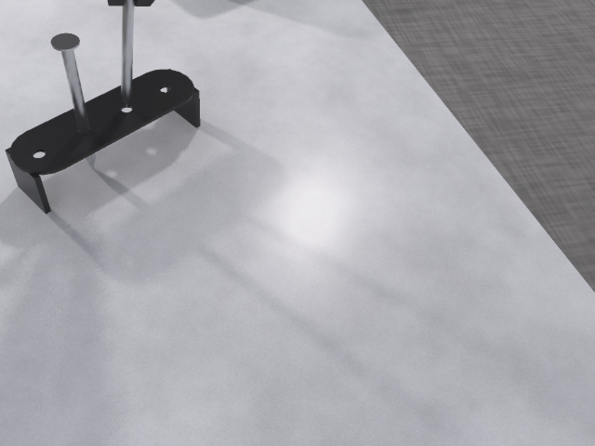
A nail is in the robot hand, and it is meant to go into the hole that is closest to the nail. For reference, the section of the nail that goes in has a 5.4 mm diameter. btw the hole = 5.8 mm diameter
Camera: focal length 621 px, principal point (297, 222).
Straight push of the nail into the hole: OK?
Not yet. Swing the nail's top 8° to the left and 9° nearer to the camera, pivoting on its tip. Shift the nail 1 mm nearer to the camera. Then guide it straight in.
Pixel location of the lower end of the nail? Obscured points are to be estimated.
(126, 106)
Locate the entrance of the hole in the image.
(126, 108)
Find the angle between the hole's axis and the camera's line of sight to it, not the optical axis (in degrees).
50
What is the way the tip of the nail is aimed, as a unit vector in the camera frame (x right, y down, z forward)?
[-0.19, 0.75, 0.63]
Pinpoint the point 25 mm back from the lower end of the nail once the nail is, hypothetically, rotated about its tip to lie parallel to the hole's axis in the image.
(120, 66)
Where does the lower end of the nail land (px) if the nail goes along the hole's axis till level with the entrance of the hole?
(126, 107)
